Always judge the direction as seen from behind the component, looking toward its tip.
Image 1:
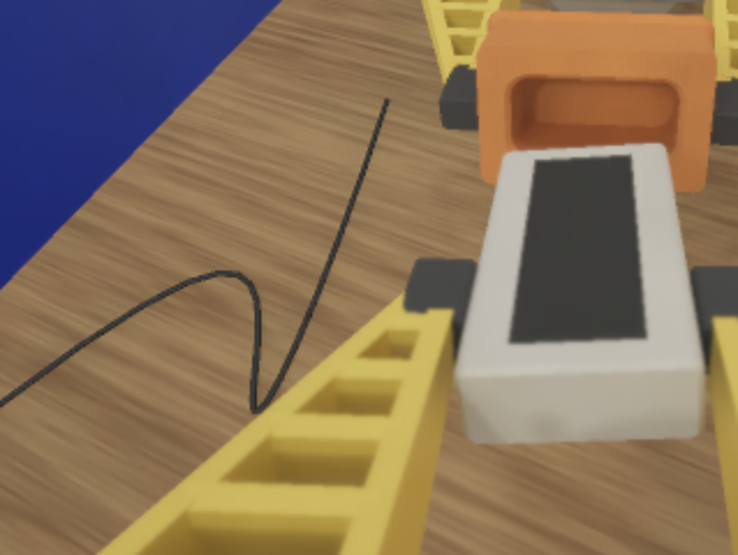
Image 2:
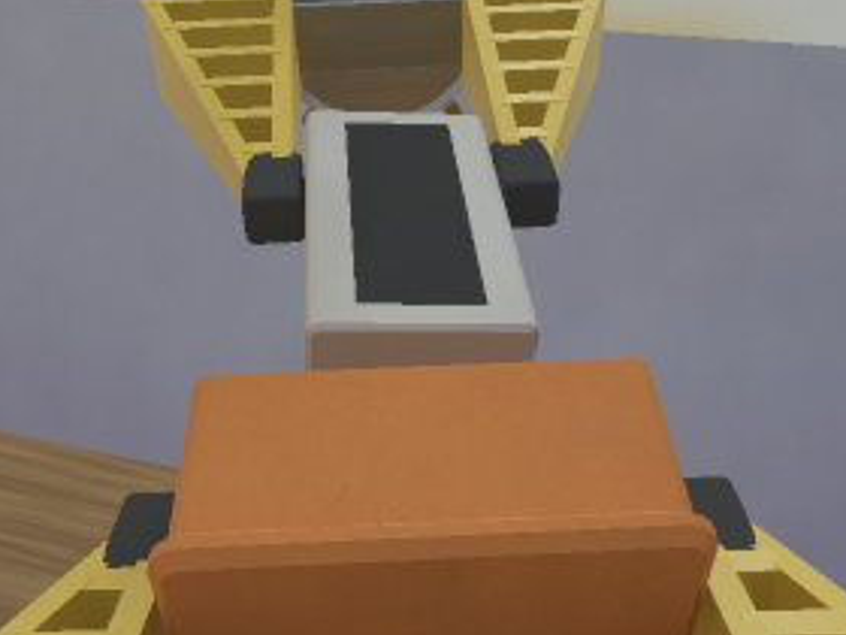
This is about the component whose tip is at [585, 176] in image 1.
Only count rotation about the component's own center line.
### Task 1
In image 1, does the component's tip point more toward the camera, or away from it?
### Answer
away
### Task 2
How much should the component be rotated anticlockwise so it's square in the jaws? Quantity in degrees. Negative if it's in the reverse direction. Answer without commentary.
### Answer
-5
